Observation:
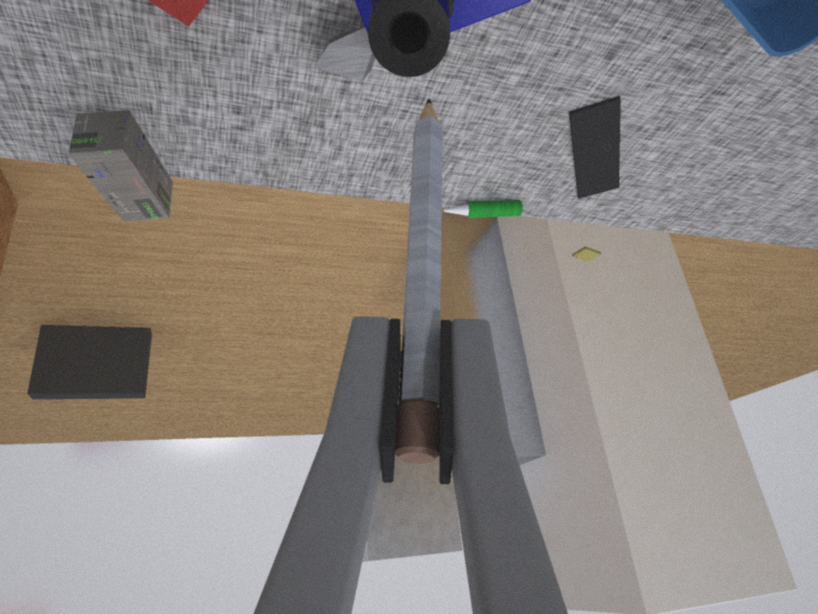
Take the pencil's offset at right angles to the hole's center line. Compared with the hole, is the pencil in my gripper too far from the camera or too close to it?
It's too far from the camera.

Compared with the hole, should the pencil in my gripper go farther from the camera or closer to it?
It should go closer to the camera.

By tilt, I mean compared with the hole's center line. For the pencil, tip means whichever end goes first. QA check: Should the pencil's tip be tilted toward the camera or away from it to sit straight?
The tip should be tilted 14° away from the camera.

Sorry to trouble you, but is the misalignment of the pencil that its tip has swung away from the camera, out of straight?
No

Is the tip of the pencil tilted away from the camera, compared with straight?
No

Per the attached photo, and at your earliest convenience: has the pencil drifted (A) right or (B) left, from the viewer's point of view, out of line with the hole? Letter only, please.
A

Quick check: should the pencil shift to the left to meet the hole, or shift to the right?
It should shift to the left.

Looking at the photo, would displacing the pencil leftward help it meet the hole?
Yes
